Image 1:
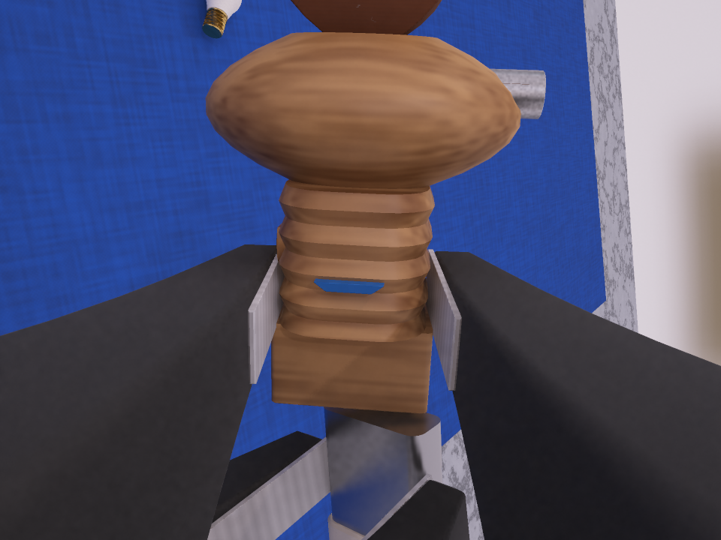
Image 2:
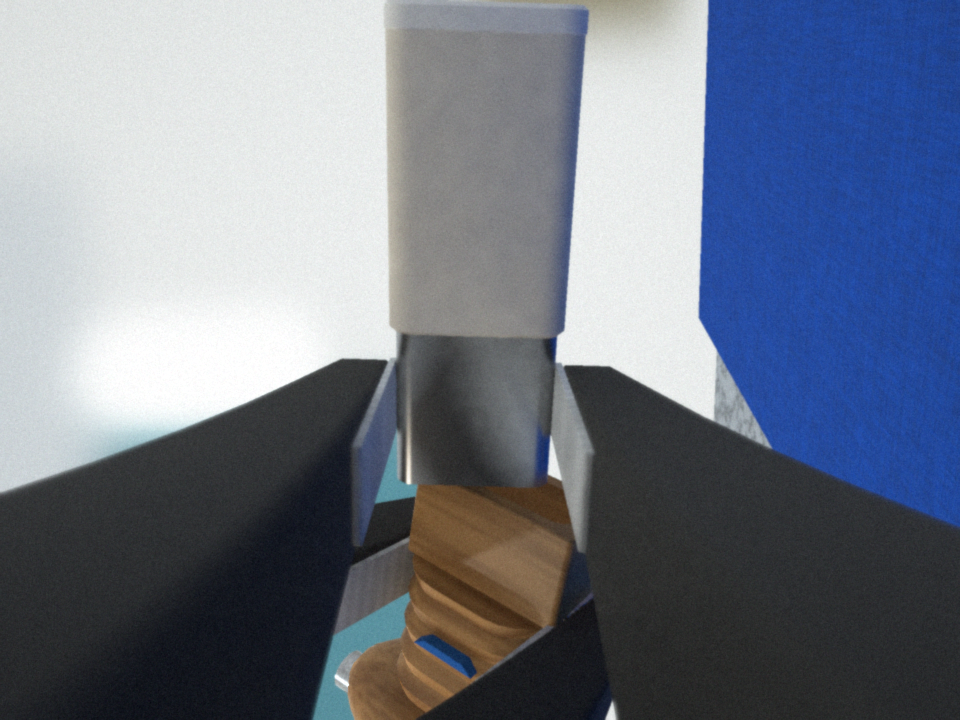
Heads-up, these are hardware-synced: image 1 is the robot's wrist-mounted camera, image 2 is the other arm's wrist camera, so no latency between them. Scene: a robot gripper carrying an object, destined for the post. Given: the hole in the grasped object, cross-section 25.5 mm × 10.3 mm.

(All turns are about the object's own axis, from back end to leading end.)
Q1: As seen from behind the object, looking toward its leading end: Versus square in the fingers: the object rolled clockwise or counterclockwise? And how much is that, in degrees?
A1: Clockwise, 5°
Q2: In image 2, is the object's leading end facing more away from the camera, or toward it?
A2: Toward
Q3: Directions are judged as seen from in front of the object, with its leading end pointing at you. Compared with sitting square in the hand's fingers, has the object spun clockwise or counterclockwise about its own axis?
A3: Counterclockwise
